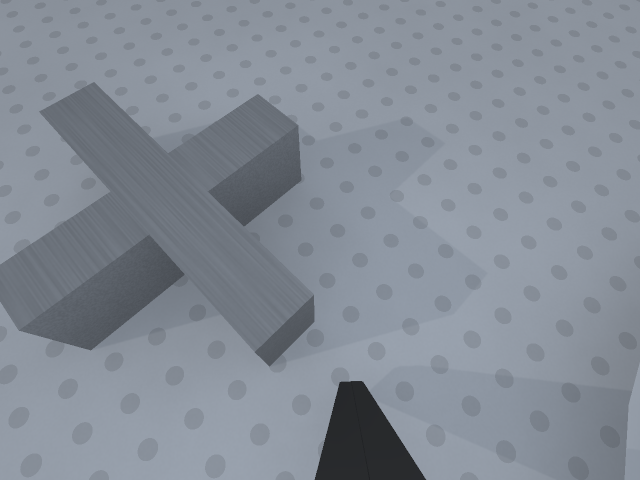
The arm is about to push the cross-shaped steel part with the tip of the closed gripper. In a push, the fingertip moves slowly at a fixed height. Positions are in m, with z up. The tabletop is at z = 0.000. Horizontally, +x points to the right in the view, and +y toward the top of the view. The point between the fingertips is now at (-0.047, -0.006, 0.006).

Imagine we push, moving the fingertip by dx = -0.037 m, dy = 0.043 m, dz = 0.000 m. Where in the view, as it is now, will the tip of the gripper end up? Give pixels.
(233, 246)

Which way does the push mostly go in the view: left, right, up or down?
up

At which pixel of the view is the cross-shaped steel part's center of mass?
(177, 217)

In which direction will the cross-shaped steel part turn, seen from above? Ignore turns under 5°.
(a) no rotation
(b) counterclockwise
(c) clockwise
b
